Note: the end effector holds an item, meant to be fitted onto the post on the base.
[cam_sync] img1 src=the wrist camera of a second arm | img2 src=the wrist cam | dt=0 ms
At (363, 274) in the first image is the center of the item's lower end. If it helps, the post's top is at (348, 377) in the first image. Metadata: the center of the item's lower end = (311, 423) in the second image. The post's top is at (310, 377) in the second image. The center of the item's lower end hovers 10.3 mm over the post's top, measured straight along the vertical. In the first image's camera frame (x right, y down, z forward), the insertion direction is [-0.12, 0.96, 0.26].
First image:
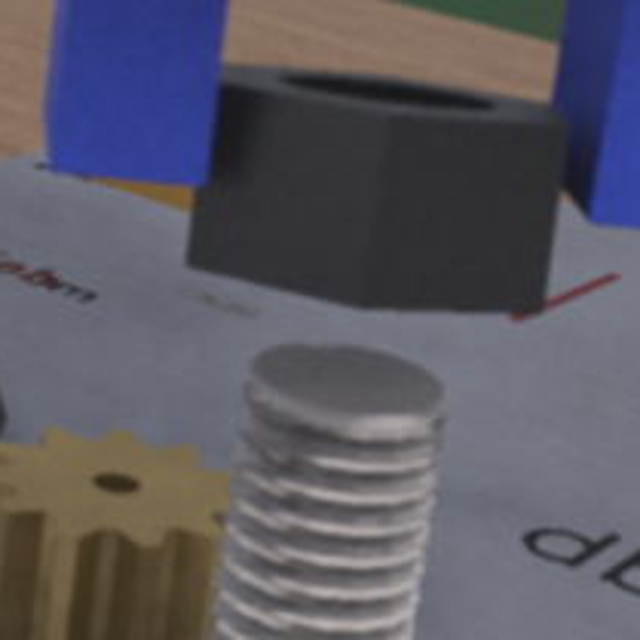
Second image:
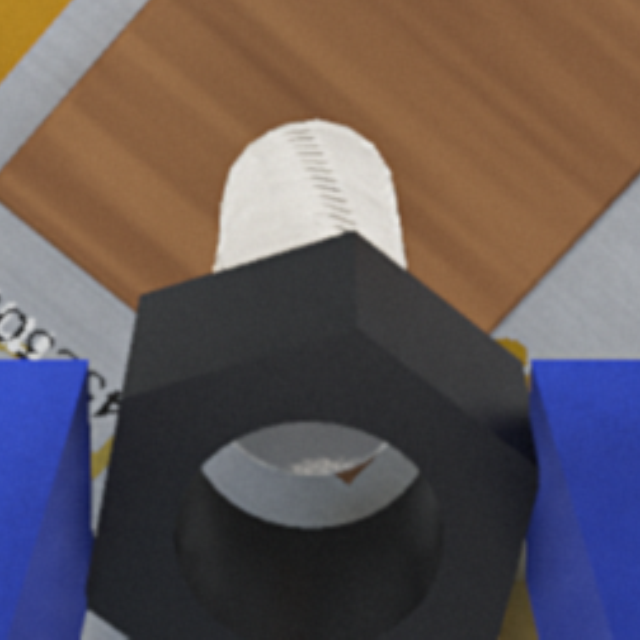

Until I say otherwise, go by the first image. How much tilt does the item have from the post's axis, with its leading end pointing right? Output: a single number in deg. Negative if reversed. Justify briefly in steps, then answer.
Leading end at (363, 274)
10 mm back along its center line: (377, 167)
If it were straight, that would be at (379, 170)
The difference has a component of 2.3 px left
At about 10.94 px/mm, that's 2.3 / 10.94 = 0.2 mm
Its rear end leans asin(0.2 / 10) = 1° that way, so its leading end points right
=> 1

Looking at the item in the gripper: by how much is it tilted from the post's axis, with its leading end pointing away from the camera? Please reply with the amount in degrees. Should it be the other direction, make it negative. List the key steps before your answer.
Leading end at (363, 274)
10 mm back along its center line: (377, 167)
If it were straight, that would be at (379, 170)
The difference has a component of 4.0 px farther from the camera
At about 2.87 px/mm, that's 4.0 / 2.87 = 1.4 mm
Its rear end leans asin(1.4 / 10) = 8° that way, so its leading end points closer to the camera
=> -8

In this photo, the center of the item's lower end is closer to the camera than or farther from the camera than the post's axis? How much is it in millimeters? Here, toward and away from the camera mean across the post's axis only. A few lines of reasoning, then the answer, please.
The first image: leading end at (363, 274), post at (348, 377)
The second image: leading end at (311, 423), post at (310, 377)
Let g be the gap along the axis, d the offset away from the first image's camera, and s the offset to the right in the first image
s ≈ 0.0 mm
In the first image it looks 9.6 mm out along the axis: 0.94 g + 0.35 d = 9.6
In the second image it looks 3.7 mm out along the axis: 0.37 g + 0.91 d - 0.19 s = 3.7
Solving: g = 10.3 mm, d = -0.1 mm
=> Closer, 0.1 mm
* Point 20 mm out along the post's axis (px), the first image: (379, 173)
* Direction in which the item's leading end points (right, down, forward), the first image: [-0.12, 0.99, 0.12]
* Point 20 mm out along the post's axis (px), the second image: (310, 472)
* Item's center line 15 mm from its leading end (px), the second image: (309, 524)
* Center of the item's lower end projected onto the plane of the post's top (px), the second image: (310, 377)
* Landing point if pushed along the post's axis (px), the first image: (347, 377)

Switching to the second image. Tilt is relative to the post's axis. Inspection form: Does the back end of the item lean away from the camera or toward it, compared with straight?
The back end leans 8° away from the camera.

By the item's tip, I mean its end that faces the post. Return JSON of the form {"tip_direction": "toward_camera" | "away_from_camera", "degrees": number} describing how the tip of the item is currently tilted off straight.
{"tip_direction": "toward_camera", "degrees": 8}
